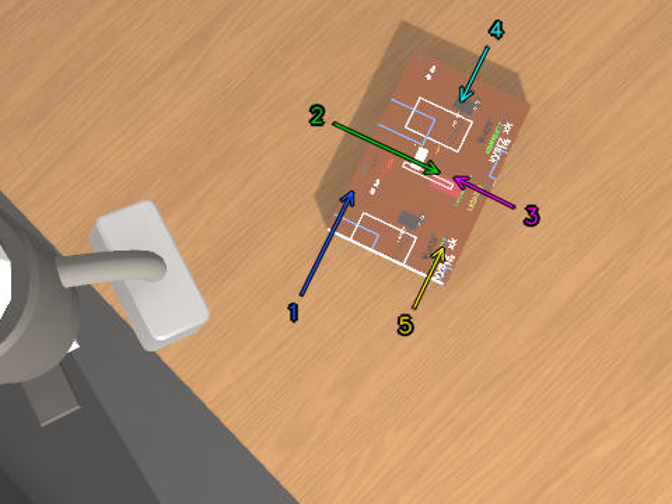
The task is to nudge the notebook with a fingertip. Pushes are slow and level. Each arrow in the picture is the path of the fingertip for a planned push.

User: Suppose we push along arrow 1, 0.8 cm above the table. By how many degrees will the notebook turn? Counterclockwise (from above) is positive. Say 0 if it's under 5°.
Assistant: -14
